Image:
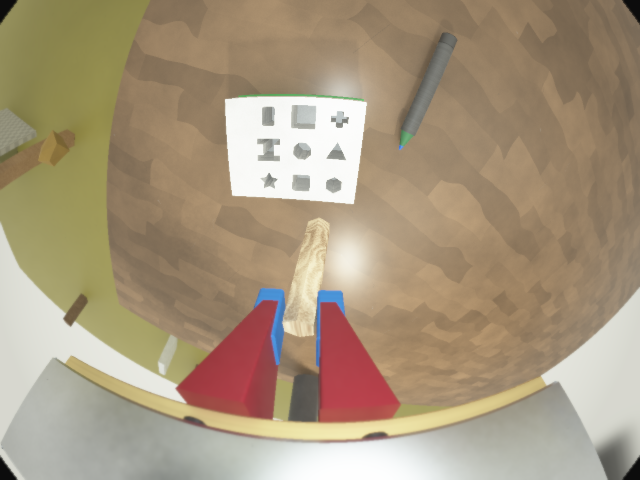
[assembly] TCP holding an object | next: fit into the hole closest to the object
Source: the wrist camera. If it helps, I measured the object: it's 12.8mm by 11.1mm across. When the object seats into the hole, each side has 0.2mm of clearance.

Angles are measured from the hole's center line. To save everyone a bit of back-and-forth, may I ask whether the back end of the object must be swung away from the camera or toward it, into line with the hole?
Toward
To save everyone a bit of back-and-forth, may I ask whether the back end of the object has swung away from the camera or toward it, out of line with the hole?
Away
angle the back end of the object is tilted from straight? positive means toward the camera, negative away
-6°
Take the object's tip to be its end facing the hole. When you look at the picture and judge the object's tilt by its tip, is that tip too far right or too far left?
The tip is too far right.
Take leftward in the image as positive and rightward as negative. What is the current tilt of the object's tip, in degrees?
-3°
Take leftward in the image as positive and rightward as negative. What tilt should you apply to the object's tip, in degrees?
3°
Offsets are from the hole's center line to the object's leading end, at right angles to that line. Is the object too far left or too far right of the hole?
left
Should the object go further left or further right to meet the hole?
right
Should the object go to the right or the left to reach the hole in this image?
The right
